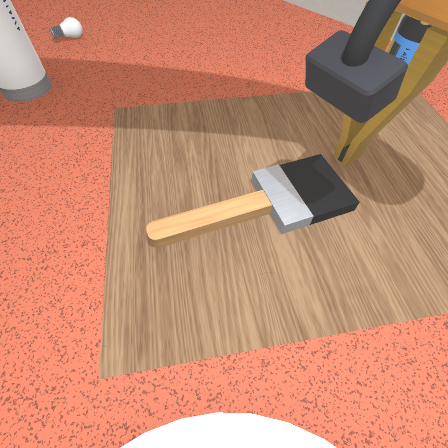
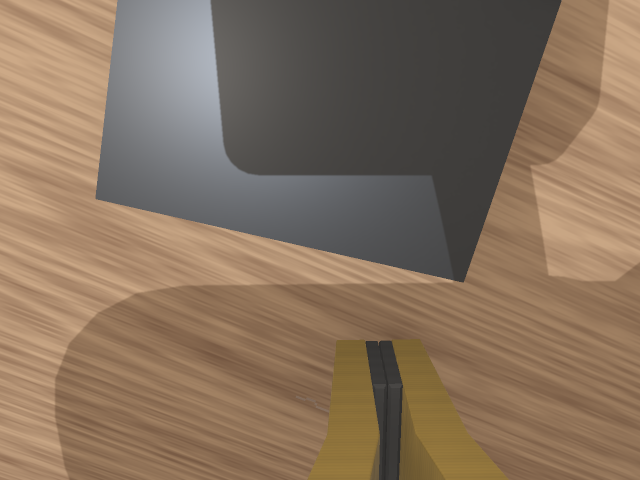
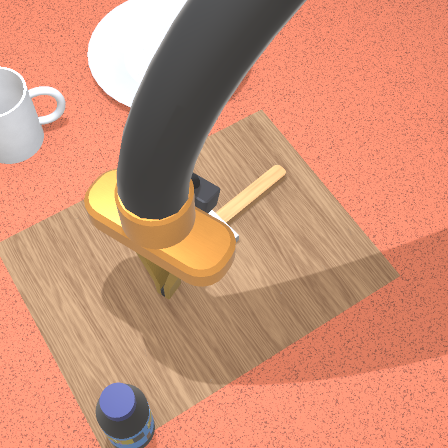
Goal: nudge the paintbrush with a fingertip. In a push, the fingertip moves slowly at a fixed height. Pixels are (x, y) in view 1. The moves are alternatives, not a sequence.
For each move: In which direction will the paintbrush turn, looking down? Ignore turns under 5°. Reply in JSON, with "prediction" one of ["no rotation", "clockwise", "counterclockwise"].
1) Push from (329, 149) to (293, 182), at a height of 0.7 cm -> {"prediction": "no rotation"}
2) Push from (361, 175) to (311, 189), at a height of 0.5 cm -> {"prediction": "no rotation"}
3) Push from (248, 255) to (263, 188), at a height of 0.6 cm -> {"prediction": "clockwise"}
